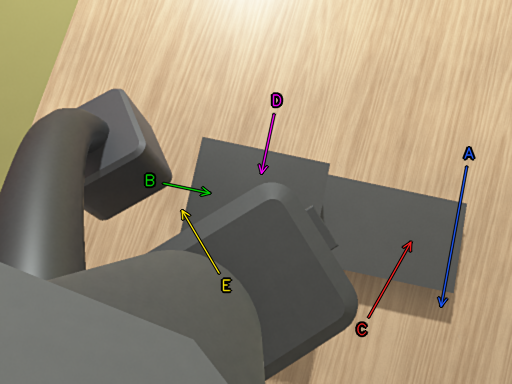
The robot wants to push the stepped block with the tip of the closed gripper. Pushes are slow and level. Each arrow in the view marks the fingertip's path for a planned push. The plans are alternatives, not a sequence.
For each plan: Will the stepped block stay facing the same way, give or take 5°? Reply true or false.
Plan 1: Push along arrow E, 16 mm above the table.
false
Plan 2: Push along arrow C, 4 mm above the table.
false
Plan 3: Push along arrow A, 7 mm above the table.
false
